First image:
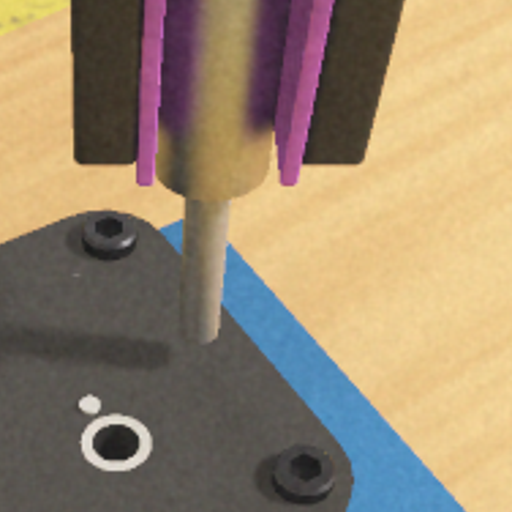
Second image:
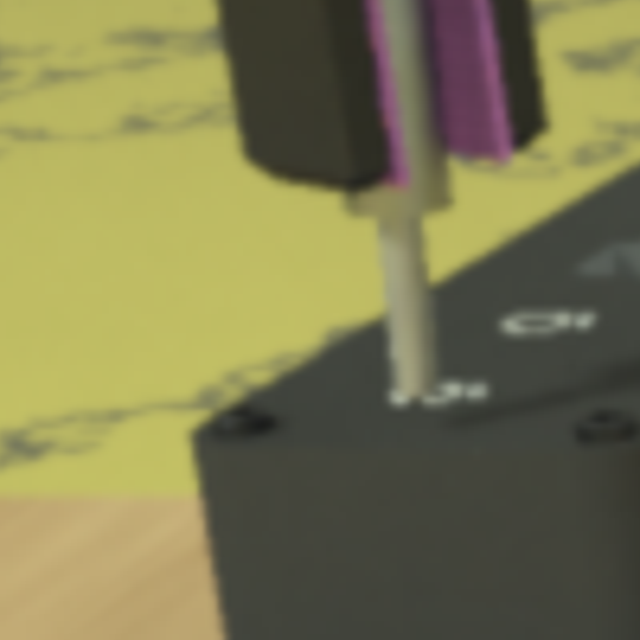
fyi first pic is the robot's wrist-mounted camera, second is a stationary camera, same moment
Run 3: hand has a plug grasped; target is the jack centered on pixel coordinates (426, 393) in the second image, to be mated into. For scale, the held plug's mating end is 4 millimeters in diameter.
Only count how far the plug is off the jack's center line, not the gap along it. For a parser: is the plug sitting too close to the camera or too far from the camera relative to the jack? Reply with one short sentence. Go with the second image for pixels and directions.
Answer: It is too close to the camera.
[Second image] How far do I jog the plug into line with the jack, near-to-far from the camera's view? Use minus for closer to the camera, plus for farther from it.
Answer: +13 mm
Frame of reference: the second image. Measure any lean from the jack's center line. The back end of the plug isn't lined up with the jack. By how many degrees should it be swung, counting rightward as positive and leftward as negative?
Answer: -2°
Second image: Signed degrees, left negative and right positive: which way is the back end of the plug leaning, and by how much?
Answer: +2°
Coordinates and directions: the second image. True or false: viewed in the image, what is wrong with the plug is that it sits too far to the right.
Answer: False
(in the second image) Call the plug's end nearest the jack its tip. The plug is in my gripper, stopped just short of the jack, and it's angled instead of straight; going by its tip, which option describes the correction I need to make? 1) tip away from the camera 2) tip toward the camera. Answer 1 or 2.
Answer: 2
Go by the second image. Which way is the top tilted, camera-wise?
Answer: Toward the camera.
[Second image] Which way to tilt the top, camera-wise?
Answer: Away from the camera.
